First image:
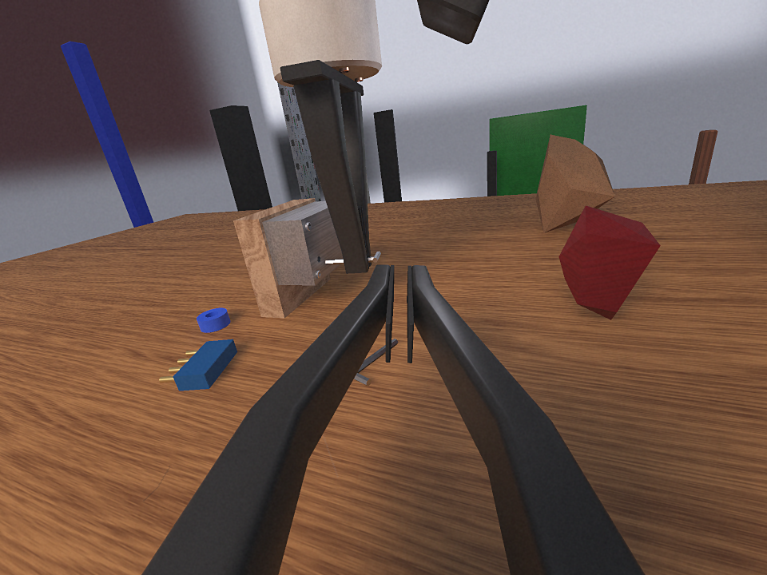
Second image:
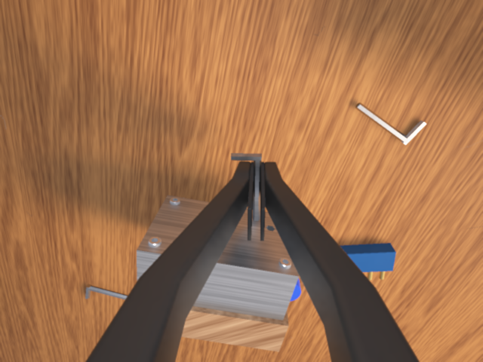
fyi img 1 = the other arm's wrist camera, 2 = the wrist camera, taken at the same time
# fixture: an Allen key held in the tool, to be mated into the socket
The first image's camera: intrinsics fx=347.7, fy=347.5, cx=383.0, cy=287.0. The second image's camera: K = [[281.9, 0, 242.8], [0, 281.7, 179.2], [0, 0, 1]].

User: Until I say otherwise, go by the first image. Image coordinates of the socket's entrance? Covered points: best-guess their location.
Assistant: (319, 259)
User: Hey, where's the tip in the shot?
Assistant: (326, 262)
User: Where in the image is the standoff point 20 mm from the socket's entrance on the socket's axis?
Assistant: (346, 259)
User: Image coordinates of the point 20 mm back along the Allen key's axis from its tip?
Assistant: (354, 260)
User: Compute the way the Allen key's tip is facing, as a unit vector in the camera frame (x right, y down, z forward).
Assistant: [-0.98, 0.05, 0.19]
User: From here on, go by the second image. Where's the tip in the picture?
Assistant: (256, 219)
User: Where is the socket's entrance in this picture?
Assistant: (270, 228)
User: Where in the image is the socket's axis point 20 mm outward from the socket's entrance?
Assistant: (279, 194)
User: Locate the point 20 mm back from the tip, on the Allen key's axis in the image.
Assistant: (257, 185)
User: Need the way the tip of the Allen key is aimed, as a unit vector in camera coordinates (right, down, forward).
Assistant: [0.00, 0.88, 0.47]
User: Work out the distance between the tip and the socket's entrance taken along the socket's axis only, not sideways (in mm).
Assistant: 0.4
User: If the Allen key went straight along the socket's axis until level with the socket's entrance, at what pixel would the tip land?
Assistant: (256, 220)
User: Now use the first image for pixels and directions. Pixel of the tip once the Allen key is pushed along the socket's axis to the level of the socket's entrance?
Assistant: (325, 262)
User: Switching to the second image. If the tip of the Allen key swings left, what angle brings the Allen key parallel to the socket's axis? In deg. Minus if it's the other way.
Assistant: 10
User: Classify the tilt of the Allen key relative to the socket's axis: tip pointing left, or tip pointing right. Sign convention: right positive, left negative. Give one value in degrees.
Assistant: 10
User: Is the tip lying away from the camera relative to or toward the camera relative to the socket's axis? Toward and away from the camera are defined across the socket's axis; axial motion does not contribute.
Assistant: away
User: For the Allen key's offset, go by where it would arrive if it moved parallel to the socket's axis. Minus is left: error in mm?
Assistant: -8.0 mm
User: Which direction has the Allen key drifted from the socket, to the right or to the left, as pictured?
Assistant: It has drifted to the left.
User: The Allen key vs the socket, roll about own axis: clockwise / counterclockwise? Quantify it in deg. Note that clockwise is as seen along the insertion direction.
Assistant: Unclear from this view: probably between 19° clockwise and 24° counterclockwise. I'd look again from closer, or from another side.
